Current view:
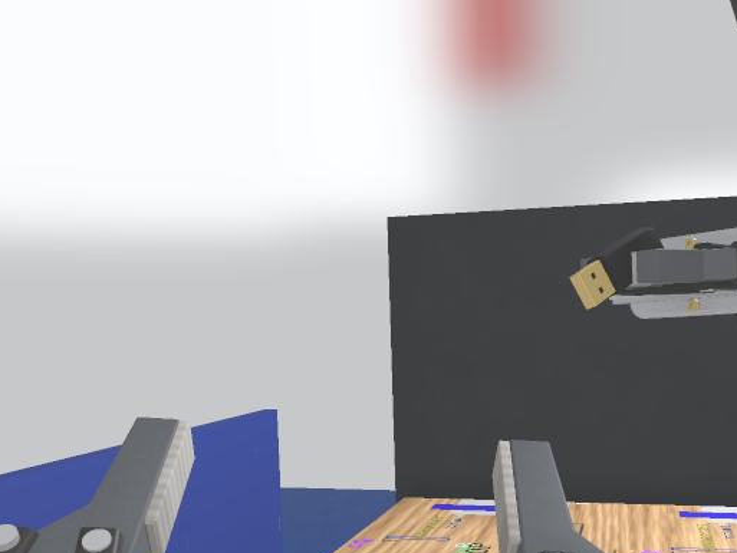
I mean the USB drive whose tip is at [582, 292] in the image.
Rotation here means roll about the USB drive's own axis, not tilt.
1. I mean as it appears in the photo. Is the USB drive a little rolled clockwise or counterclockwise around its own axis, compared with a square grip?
Counterclockwise

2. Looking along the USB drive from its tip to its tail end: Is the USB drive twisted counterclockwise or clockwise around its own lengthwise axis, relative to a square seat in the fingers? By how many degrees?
14° counterclockwise
